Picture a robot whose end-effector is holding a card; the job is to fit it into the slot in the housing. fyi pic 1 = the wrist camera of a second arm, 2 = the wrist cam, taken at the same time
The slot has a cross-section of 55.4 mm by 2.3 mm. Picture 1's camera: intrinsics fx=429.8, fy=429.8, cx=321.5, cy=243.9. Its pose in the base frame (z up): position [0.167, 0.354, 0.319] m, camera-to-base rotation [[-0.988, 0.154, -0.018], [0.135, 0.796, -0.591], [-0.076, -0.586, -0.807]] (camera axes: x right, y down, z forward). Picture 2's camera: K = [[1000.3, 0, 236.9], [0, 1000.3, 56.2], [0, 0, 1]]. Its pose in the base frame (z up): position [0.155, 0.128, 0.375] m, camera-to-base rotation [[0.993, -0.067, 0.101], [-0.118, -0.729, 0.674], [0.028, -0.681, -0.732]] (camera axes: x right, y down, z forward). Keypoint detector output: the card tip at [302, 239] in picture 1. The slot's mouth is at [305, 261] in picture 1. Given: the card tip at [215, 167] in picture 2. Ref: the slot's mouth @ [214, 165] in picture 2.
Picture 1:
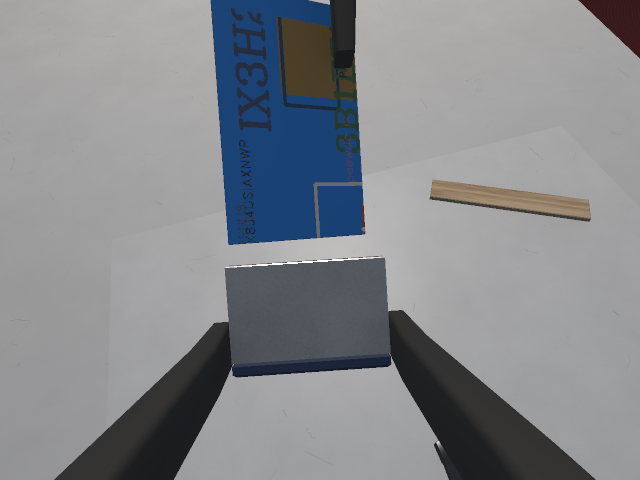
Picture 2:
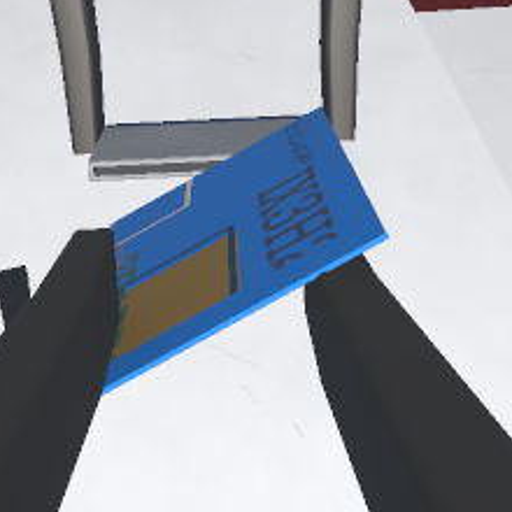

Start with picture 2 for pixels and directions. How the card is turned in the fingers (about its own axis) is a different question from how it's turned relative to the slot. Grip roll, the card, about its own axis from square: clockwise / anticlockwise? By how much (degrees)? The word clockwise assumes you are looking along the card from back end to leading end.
27 deg anticlockwise
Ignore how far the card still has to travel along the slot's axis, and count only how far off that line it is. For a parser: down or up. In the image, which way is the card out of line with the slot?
up
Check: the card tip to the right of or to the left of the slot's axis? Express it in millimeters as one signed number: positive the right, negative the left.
0.4
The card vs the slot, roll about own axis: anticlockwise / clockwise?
anticlockwise
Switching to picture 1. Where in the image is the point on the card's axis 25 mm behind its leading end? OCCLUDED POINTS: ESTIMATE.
[297, 169]
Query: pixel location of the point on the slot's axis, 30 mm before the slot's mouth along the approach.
[299, 178]
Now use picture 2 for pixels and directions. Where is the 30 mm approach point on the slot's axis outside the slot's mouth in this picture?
[213, 204]
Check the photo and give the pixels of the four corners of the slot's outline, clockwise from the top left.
[93, 166], [333, 154], [333, 164], [94, 176]
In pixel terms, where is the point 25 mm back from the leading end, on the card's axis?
[215, 200]
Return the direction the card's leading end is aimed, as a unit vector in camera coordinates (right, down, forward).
[-0.02, -0.15, 0.99]
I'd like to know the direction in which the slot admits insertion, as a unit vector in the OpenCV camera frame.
[-0.02, -0.15, 0.99]
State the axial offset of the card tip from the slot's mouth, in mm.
8.0
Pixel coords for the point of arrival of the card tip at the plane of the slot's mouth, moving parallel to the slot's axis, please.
[215, 158]
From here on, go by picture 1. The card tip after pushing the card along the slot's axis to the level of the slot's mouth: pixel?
[303, 261]
